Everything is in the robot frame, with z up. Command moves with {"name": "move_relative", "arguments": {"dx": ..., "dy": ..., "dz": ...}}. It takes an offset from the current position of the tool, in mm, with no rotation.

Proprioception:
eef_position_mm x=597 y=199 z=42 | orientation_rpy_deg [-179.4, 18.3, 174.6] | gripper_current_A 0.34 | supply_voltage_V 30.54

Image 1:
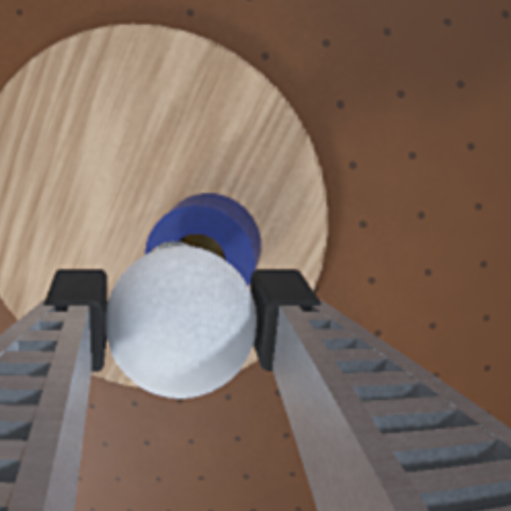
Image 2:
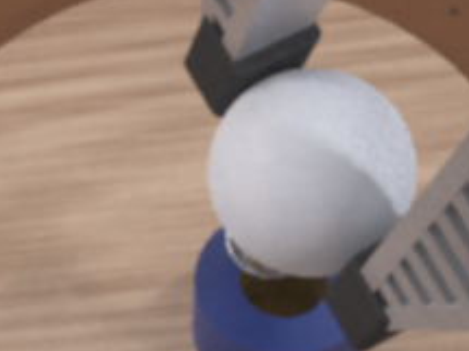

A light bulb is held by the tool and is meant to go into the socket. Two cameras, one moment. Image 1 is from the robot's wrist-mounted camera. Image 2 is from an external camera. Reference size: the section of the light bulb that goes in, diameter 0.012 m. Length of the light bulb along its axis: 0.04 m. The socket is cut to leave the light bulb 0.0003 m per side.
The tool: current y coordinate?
199 mm
